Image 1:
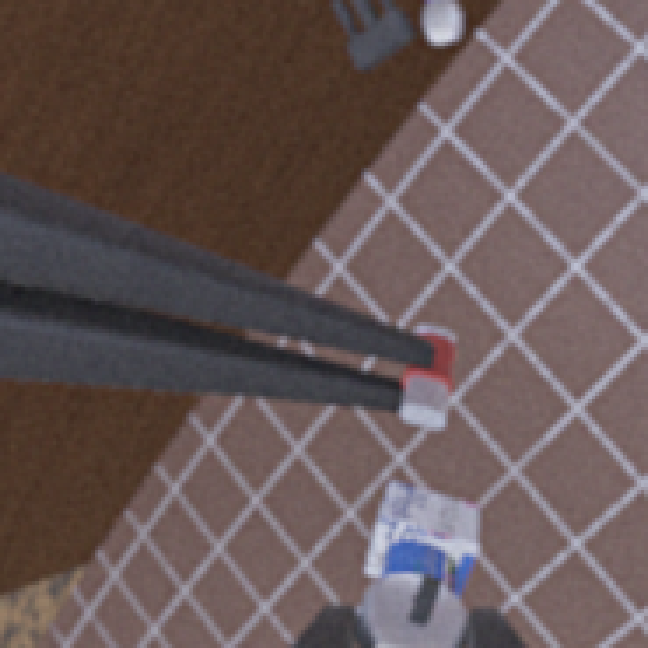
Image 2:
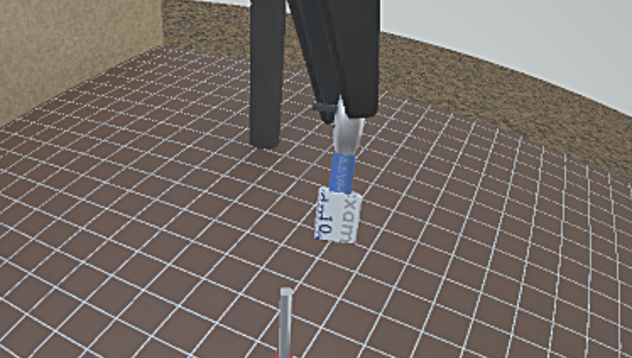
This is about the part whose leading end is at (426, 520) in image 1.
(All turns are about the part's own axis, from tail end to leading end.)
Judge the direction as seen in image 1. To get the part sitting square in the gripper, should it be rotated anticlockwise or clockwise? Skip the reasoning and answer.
anticlockwise

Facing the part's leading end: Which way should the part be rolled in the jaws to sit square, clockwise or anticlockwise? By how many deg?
15° clockwise

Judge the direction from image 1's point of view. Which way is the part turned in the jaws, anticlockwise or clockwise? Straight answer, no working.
clockwise
